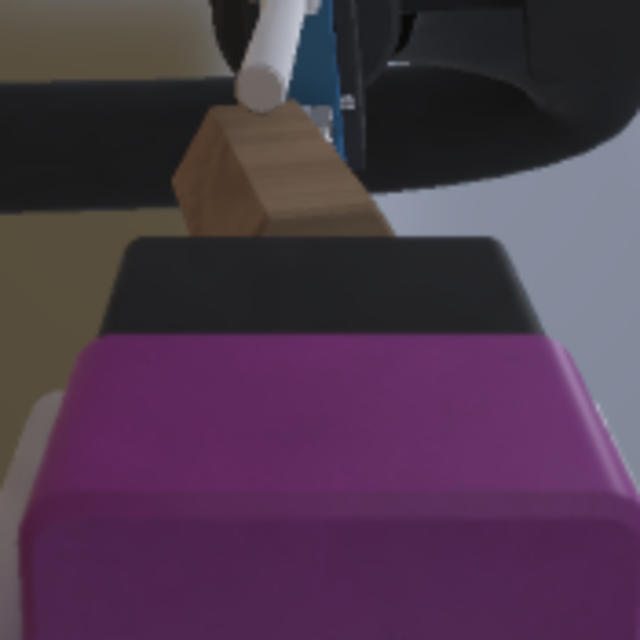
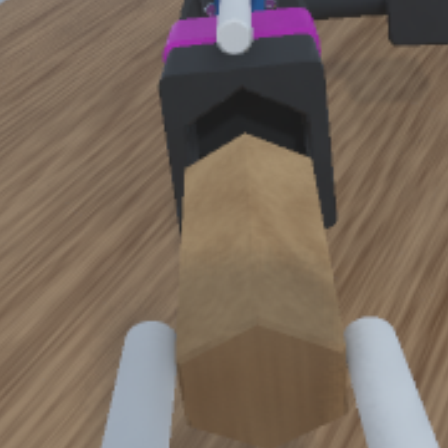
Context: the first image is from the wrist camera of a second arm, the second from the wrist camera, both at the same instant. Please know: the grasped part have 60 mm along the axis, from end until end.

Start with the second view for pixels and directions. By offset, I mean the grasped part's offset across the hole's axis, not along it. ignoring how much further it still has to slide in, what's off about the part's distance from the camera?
it's too close

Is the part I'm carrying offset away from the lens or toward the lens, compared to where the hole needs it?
It's offset toward the lens.

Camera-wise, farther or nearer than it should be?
Nearer

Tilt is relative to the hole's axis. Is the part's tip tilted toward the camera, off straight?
Yes.

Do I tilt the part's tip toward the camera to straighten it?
No.
